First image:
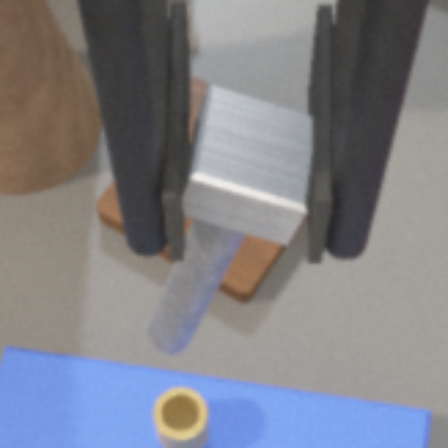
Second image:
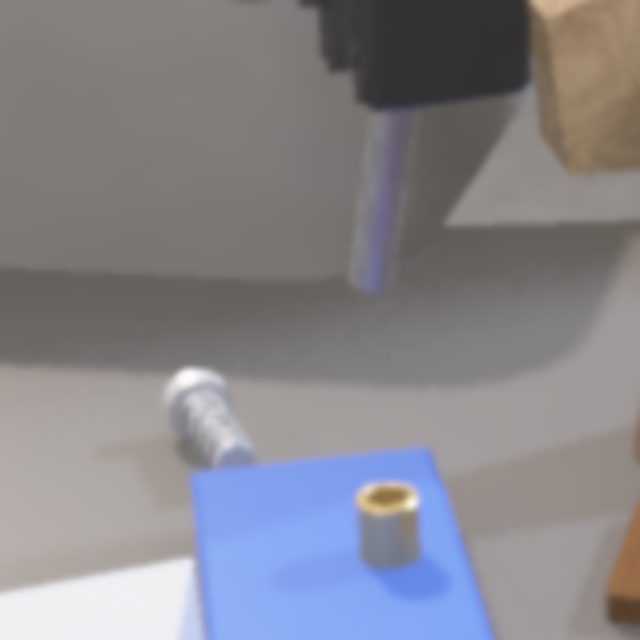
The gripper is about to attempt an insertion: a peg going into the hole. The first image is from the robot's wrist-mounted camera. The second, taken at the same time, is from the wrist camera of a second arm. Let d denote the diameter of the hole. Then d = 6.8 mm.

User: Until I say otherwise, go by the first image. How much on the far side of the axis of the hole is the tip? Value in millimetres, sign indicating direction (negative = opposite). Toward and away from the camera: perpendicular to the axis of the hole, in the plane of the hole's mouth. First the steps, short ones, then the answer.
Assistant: The first image: tip at (168, 334), hole at (180, 412)
The second image: tip at (371, 279), hole at (386, 495)
Let g be the gap along the axis, d the offset away from the first image's camera, and s the offset to the right in the first image
s ≈ 0.0 mm
In the first image it looks 11.3 mm out along the axis: 0.32 g + 0.95 d = 11.3
In the second image it looks 31.5 mm out along the axis: 0.89 g + 0.18 d - 0.42 s = 31.5
Solving: g = 35.4 mm, d = 0.0 mm
Answer: 0.0
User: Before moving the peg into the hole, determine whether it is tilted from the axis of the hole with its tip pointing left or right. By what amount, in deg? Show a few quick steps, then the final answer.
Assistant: Tip at (168, 334)
30 mm back along its center line: (224, 215)
If it were straight, that would be at (153, 233)
The difference has a component of 73.5 px right
At about 8.49 px/mm, that's 73.5 / 8.49 = 8.7 mm
Its upper end leans asin(8.7 / 30) = 17° that way, so its tip points left
Answer: Left, 17 degrees
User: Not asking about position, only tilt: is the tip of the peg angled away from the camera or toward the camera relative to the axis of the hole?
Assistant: Toward
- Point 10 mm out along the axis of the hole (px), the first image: (177, 393)
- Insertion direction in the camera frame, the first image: [0.02, 0.27, 0.96]
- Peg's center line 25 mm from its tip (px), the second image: (391, 133)
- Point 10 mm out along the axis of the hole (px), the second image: (382, 436)
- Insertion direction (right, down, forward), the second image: [0.05, 0.90, 0.44]
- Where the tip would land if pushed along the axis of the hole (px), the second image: (385, 495)
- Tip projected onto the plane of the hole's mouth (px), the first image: (180, 412)
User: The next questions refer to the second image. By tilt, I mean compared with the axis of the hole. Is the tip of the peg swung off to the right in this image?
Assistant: No.
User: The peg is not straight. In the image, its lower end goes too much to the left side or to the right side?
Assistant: left
